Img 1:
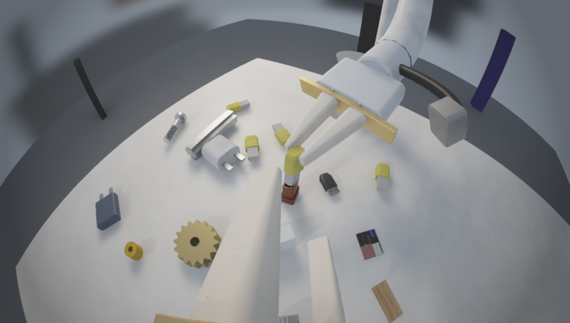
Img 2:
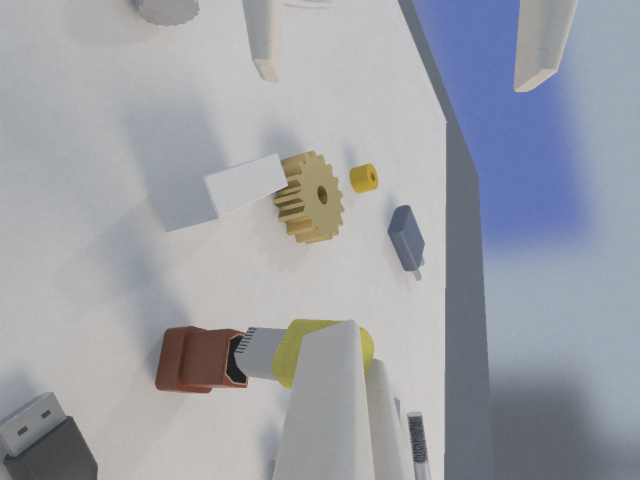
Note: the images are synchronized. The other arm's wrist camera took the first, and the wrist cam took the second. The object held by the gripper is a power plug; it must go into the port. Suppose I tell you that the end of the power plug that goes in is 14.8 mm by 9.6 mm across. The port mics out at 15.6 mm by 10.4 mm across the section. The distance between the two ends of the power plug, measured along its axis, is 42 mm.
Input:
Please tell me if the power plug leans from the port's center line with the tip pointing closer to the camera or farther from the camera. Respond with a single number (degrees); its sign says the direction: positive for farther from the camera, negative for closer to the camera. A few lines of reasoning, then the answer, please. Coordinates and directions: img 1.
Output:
If it were straight, the power plug would be seen about 35° from end-on
It's seen about 41° from end-on
Its rear end leans 41 - 35 = 6° farther from the camera, so its tip points closer to the camera
Answer: -6

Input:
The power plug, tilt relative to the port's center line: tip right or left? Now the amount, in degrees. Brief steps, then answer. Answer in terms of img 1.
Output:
Tip at (292, 181)
30 mm back along its center line: (295, 160)
If it were straight, that would be at (293, 162)
The difference has a component of 1.9 px right
At about 1.06 px/mm, that's 1.9 / 1.06 = 1.8 mm
Its rear end leans asin(1.8 / 30) = 3° that way, so its tip points left
Answer: 3° left

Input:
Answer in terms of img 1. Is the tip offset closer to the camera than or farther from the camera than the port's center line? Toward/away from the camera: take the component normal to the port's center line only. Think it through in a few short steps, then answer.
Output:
Img 1: tip at (292, 181), port at (290, 181)
Img 2: tip at (248, 348), port at (238, 358)
Let g be the gap along the axis, d the offset away from img 1's camera, and s the offset to the right in img 1
s ≈ 1.7 mm
In img 1 it looks 1.0 mm out along the axis: 0.57 g + 0.82 d - 0.01 s = 1.0
In img 2 it looks -3.1 mm across the axis (down is positive): 0.99 d + 0.16 s = -3.1
Solving: g = 6.7 mm, d = -3.4 mm
Answer: closer

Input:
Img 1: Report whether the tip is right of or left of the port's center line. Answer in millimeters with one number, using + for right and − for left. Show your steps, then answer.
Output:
Tip at (292, 181), port at (290, 181)
Gap along the axis ≈ 6.5 mm
Pushed straight in, it lands at (291, 184)
Its miss has a component of 1.5 px right
Scale that way ≈ 0.92 px/mm
Offset = 1.5 / 0.92 = 1.6 mm
Answer: 1.6

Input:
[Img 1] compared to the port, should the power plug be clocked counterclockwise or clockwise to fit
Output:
counterclockwise

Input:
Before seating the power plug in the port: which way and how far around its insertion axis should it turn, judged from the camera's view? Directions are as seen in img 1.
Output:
counterclockwise 26°
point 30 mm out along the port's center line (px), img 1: (291, 164)
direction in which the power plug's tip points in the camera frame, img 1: [-0.07, 0.72, 0.69]
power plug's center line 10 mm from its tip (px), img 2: (271, 350)
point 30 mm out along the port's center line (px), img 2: (312, 355)
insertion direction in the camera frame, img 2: [-0.85, 0.17, 0.50]
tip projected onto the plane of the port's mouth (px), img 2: (234, 349)

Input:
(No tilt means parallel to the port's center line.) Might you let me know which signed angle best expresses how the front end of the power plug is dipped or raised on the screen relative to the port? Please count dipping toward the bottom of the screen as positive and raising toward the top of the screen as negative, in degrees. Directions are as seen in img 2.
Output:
-6°

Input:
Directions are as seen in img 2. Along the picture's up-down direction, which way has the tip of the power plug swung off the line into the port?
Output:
Upward
